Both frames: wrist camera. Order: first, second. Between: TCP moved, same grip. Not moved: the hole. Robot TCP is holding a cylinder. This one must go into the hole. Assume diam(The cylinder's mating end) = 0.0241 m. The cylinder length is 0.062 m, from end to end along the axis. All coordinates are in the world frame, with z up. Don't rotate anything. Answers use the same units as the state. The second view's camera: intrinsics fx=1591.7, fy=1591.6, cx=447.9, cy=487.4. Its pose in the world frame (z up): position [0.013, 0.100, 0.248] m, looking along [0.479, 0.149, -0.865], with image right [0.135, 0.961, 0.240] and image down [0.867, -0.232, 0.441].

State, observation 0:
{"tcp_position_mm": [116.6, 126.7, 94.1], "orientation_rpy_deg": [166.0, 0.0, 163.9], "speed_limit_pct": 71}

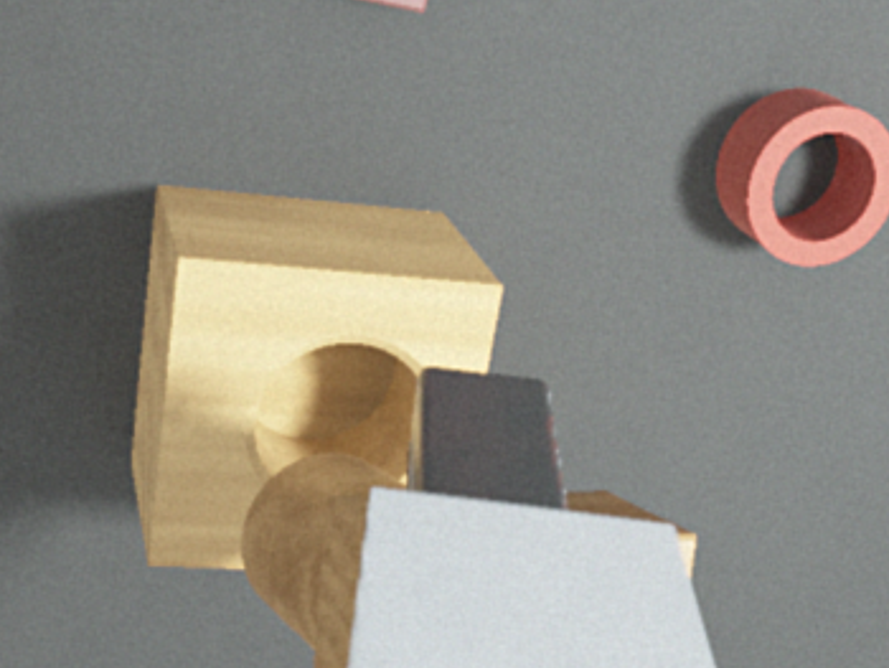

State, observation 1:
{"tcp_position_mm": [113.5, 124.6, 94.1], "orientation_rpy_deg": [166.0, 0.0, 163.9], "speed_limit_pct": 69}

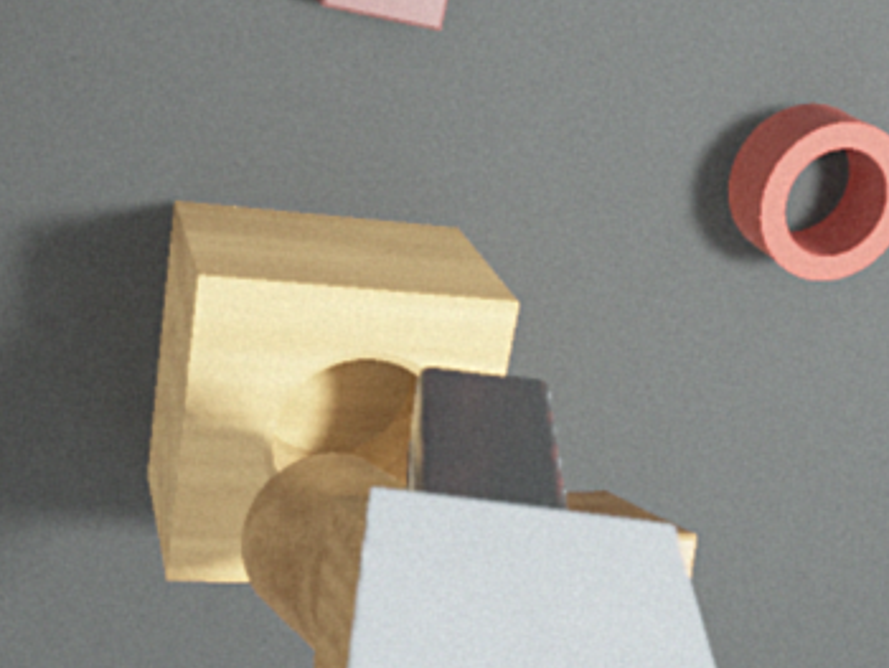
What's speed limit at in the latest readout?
69%
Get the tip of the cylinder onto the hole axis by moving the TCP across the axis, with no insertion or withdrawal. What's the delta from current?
[-2.1, 9.9, 0.0]
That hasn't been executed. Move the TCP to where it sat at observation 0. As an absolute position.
[116.6, 126.7, 94.1]
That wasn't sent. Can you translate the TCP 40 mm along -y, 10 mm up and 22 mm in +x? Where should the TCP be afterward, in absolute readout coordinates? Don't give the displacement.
[135.5, 84.6, 104.1]
